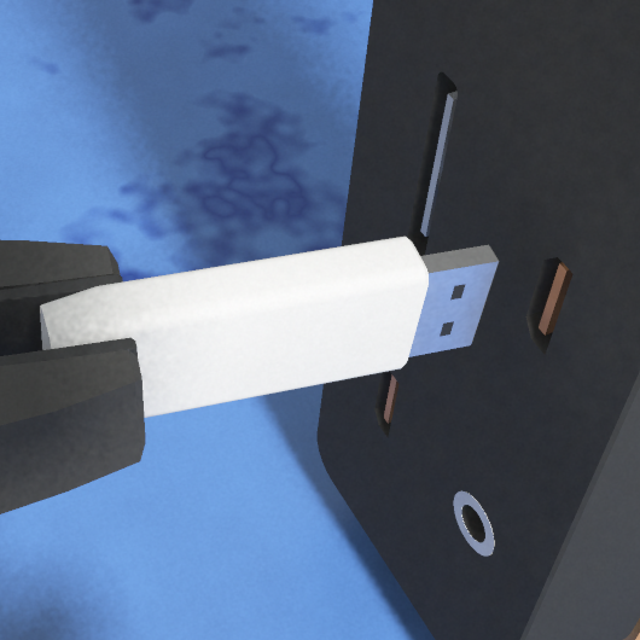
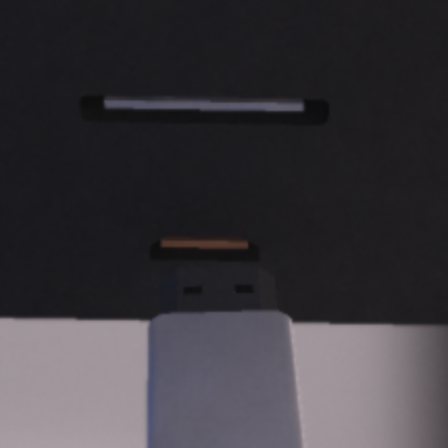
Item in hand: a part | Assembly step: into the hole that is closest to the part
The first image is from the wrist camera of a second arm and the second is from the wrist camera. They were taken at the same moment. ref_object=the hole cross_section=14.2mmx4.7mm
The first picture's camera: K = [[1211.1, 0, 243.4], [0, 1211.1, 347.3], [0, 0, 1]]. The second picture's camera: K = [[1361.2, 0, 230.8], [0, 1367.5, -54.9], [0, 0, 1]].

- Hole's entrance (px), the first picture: [546, 302]
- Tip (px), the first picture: [478, 290]
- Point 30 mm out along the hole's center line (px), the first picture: [322, 388]
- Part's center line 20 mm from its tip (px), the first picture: [316, 319]
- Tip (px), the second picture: [217, 278]
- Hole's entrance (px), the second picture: [204, 249]
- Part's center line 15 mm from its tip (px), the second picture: [221, 371]
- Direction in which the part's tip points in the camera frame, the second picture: [-0.04, -0.49, 0.87]
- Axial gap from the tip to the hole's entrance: 7.5 mm
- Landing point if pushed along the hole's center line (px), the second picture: [218, 230]
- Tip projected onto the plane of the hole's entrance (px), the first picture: [531, 270]

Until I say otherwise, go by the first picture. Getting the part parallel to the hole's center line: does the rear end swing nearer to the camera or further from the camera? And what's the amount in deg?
3° nearer

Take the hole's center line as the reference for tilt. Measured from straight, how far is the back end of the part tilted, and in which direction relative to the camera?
3°, away from the camera

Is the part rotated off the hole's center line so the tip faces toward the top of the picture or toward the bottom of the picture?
Down

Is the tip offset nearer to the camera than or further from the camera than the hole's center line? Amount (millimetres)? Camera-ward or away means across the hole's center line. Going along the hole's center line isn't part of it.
0.6 mm further

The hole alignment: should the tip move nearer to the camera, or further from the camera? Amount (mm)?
0.6 mm nearer

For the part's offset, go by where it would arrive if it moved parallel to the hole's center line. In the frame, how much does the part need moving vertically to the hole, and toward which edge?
4.1 mm, toward the bottom edge

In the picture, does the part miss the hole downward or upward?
It misses upward in the picture.

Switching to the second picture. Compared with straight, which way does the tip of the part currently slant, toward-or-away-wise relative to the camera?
Away from the camera

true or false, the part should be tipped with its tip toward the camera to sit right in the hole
true
